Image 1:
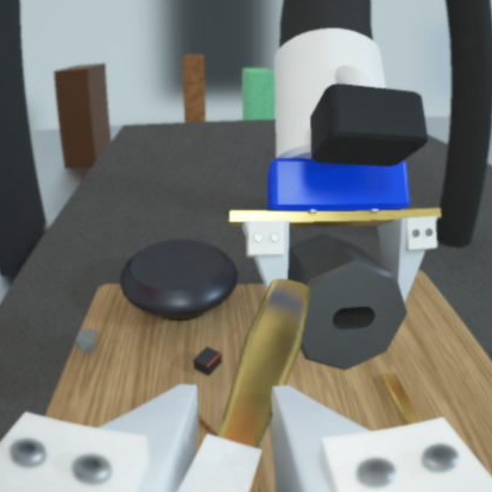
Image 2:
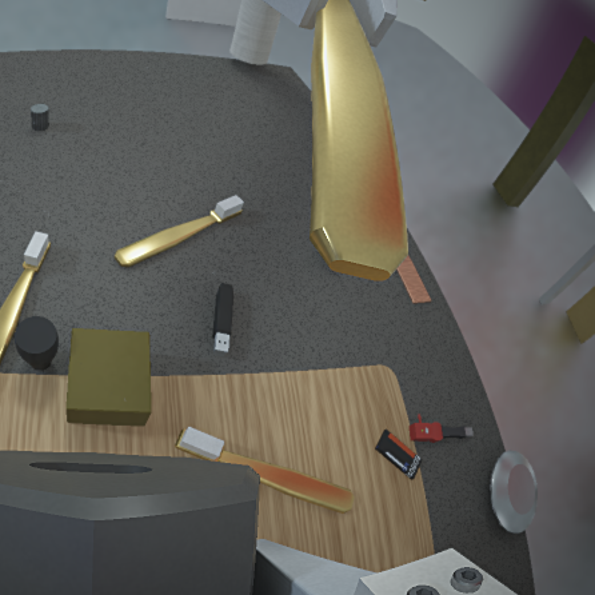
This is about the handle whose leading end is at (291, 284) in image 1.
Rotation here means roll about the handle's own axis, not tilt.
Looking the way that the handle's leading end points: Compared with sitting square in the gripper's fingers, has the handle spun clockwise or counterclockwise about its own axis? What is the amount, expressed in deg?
10° clockwise
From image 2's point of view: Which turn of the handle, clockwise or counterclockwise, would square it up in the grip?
clockwise
